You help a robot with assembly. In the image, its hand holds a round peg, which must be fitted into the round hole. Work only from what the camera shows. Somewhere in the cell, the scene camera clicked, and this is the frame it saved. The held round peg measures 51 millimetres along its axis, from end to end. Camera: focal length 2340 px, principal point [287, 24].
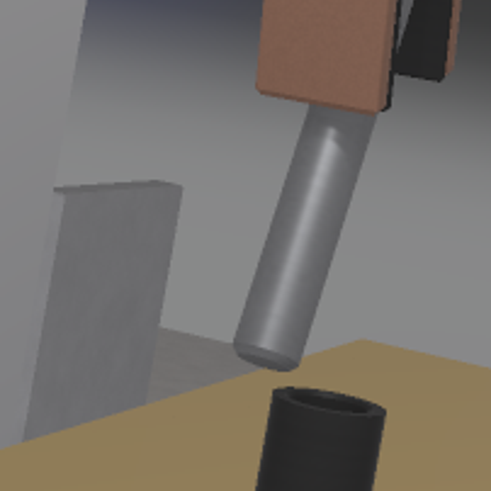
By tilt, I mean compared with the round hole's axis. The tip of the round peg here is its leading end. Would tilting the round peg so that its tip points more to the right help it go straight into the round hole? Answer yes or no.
yes

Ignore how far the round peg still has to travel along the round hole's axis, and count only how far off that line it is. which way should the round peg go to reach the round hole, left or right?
right

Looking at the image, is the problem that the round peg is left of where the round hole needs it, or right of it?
It's left of it.

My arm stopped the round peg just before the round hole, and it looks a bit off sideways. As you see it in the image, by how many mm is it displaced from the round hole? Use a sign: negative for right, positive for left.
+7.4 mm

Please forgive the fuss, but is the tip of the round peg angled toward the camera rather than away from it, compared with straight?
Yes
